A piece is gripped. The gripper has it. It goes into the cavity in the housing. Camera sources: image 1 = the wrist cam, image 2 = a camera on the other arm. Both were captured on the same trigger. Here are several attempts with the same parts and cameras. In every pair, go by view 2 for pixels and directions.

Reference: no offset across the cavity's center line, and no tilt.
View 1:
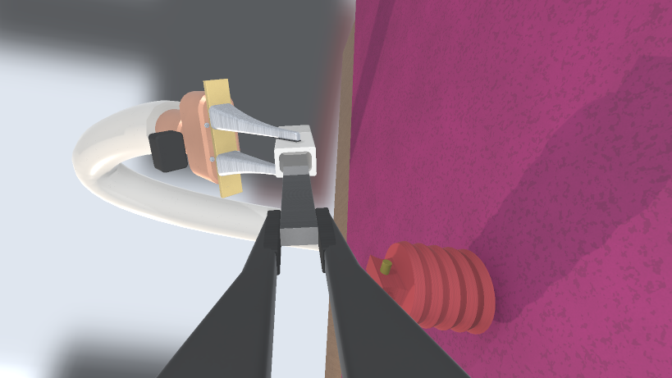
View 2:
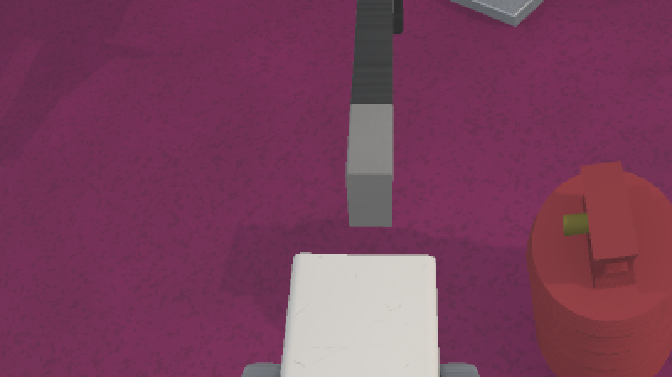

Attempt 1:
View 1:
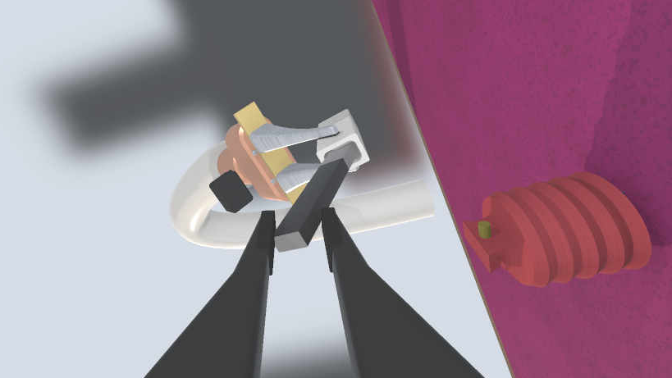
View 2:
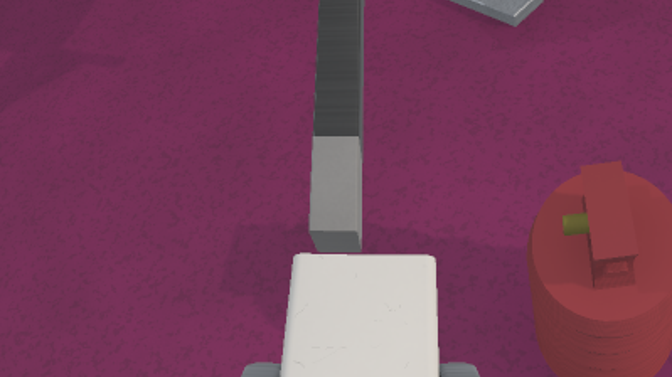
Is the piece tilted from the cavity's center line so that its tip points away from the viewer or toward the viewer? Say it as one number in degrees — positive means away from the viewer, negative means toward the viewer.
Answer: 20
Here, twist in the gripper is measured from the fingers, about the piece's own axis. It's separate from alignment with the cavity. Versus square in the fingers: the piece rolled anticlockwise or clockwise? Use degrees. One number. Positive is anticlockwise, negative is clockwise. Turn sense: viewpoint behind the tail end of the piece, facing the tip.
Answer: 29

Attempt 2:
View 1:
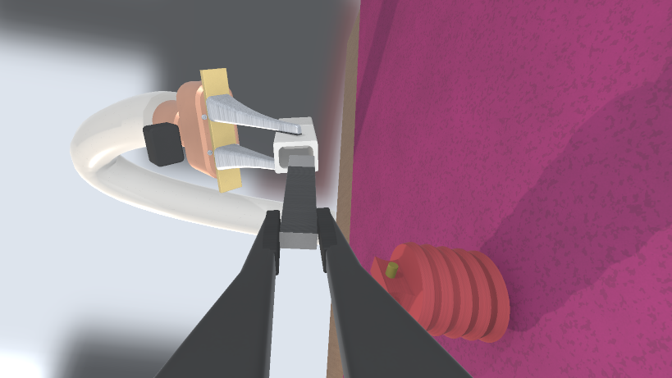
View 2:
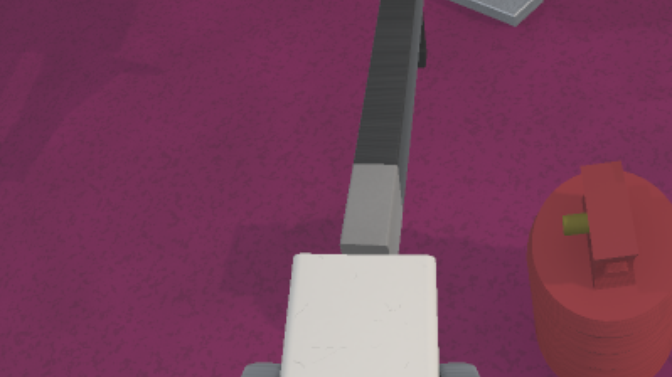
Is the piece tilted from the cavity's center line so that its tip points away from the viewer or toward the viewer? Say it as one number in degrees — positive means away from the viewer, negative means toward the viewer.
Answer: 3
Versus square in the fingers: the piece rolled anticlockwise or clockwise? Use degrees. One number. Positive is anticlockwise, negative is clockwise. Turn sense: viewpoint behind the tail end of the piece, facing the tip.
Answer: -4

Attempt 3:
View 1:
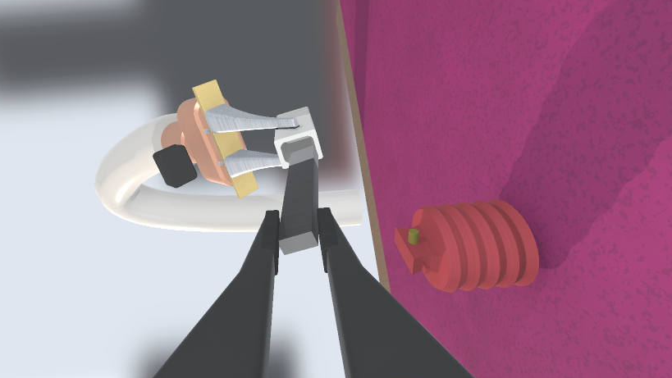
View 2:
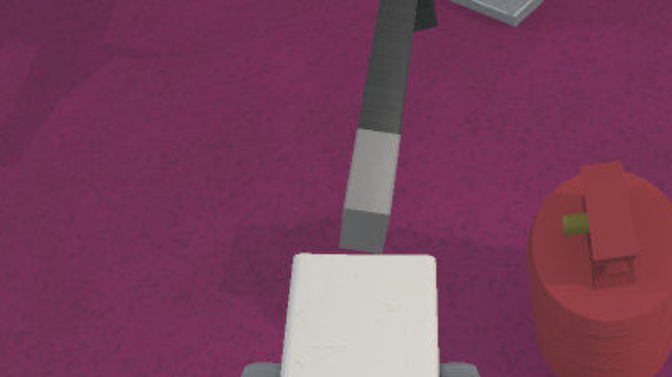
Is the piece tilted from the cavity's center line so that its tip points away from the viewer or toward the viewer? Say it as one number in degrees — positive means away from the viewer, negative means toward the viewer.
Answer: 7
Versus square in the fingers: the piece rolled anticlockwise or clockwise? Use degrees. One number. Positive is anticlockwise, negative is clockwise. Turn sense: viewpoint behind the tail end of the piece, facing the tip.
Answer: 20

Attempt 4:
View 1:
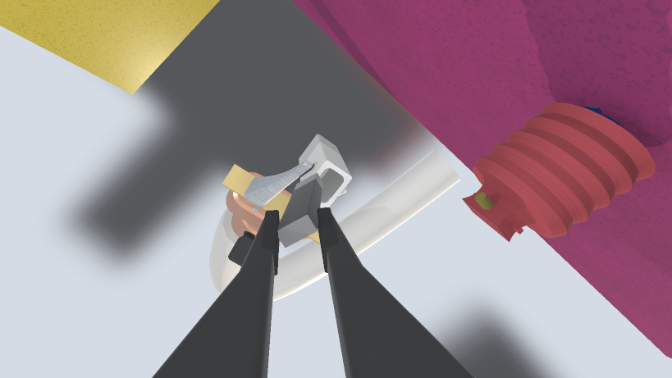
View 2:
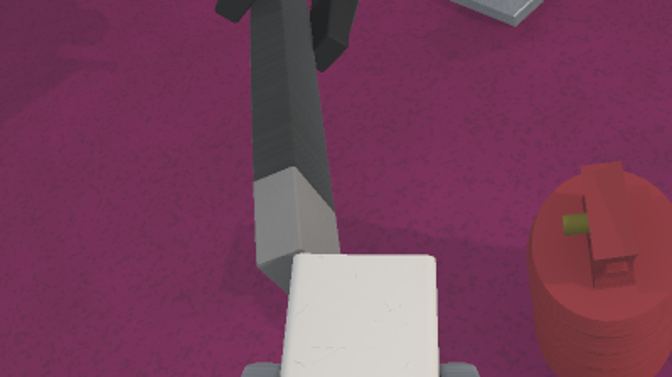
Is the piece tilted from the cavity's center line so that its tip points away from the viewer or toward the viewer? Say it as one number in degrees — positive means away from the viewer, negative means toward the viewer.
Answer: -2
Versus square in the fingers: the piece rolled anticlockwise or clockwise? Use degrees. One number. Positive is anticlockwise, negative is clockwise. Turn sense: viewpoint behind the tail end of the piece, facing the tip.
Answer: 28

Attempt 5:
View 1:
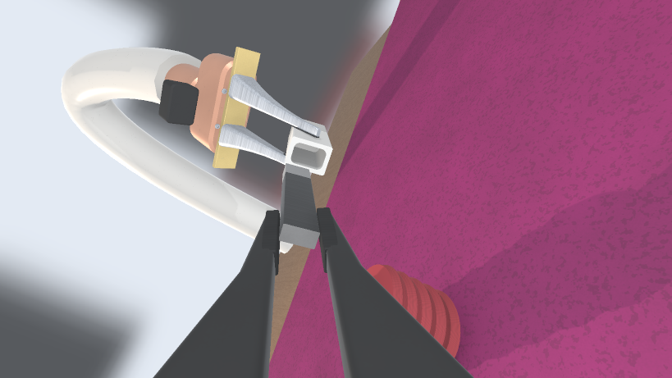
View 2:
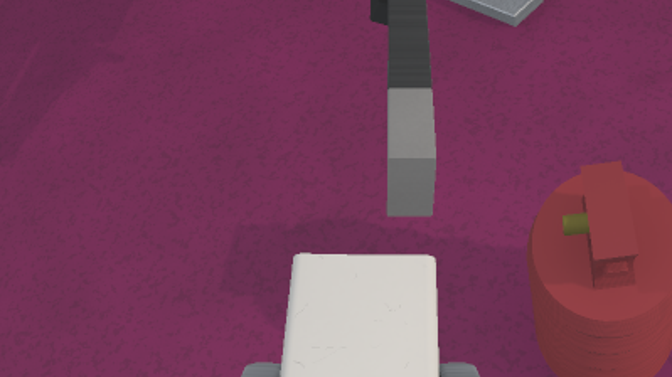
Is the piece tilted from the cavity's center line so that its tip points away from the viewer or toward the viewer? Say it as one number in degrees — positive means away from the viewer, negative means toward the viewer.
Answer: -2
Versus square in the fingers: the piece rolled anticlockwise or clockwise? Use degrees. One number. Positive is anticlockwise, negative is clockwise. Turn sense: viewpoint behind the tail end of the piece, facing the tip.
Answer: -19
